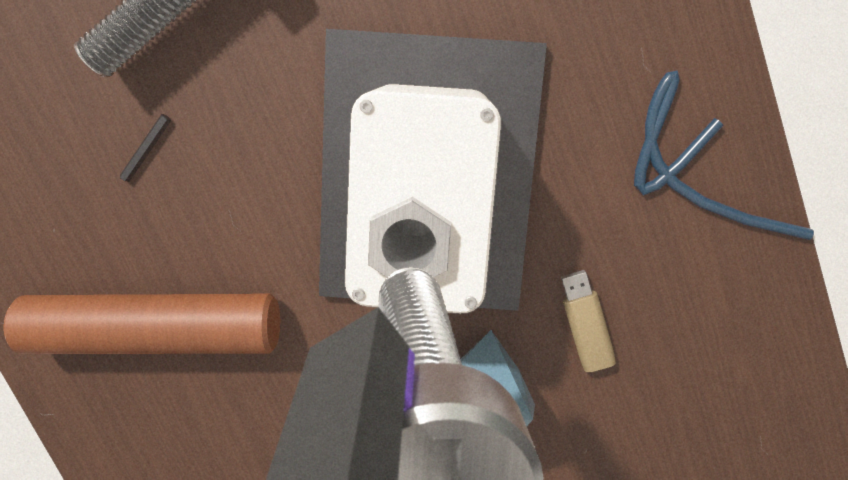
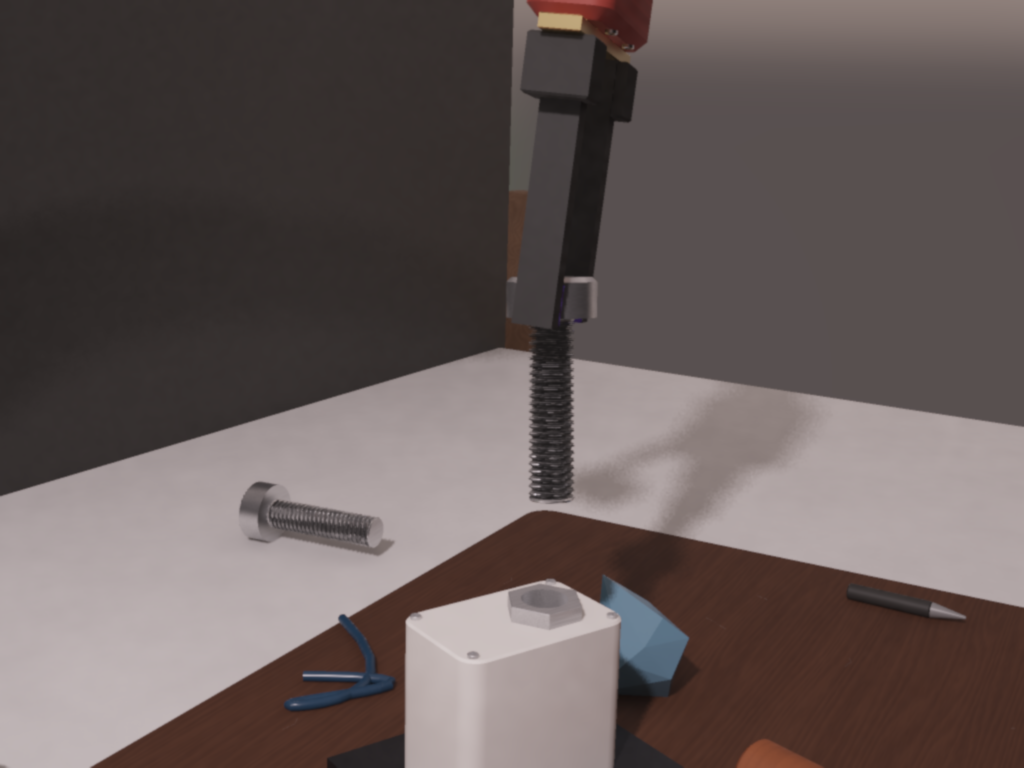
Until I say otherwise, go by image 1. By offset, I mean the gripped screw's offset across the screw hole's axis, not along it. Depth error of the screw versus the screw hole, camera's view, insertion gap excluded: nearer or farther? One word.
farther
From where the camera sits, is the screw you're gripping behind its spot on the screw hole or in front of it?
Behind
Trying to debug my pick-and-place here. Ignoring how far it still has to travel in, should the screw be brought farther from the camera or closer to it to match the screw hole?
Closer
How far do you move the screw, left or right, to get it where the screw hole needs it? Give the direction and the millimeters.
3.6 mm left
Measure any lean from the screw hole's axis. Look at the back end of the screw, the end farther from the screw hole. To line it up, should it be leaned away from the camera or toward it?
Toward it
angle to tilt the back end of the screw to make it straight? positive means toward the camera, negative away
+2°
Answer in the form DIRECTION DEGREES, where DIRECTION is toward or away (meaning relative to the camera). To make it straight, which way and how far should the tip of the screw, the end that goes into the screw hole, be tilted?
away 2
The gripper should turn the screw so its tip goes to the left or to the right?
So the tip goes to the right.
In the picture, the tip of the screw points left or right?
left
